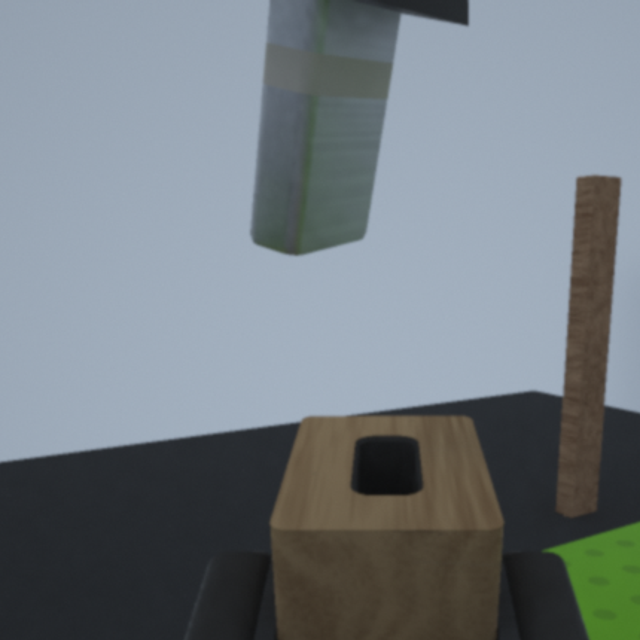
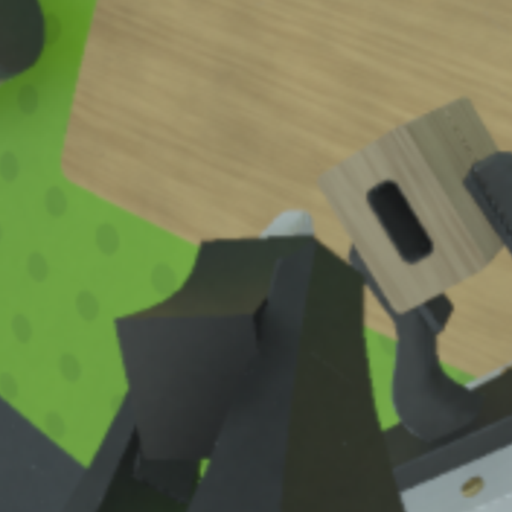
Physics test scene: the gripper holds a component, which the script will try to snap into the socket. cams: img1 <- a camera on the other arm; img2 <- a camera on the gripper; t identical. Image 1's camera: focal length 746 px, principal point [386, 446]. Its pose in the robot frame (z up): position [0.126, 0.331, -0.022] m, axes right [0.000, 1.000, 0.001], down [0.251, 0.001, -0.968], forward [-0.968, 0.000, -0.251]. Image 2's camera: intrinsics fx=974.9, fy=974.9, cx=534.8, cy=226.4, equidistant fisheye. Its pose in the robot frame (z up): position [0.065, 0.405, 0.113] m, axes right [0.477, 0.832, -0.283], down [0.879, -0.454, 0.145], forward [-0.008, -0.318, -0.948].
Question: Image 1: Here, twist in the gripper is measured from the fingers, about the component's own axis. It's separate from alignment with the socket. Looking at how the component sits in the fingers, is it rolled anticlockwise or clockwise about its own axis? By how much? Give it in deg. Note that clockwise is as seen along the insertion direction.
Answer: 30° clockwise
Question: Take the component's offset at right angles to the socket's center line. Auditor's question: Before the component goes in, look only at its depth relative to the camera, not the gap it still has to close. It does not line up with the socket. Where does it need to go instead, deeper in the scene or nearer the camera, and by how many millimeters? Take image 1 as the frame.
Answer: Nearer the camera, 5.2 mm
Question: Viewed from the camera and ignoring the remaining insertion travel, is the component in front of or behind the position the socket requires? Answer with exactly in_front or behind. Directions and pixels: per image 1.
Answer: behind
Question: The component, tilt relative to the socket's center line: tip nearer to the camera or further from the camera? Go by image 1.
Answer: further
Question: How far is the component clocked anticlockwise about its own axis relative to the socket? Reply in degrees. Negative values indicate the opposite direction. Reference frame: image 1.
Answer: -28
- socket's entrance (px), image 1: [386, 462]
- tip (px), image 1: [310, 239]
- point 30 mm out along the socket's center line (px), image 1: [386, 154]
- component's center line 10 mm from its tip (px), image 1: [324, 132]
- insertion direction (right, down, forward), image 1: [0.00, 0.93, 0.37]
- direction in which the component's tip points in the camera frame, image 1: [-0.17, 0.86, 0.48]
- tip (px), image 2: [300, 253]
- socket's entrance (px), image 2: [399, 222]
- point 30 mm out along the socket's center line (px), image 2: [330, 272]
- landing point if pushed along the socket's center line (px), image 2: [353, 218]
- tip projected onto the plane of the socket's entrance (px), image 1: [318, 445]
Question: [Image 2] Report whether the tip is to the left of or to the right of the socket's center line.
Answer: left
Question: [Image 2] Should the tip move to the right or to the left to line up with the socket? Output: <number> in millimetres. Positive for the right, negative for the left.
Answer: 9.0
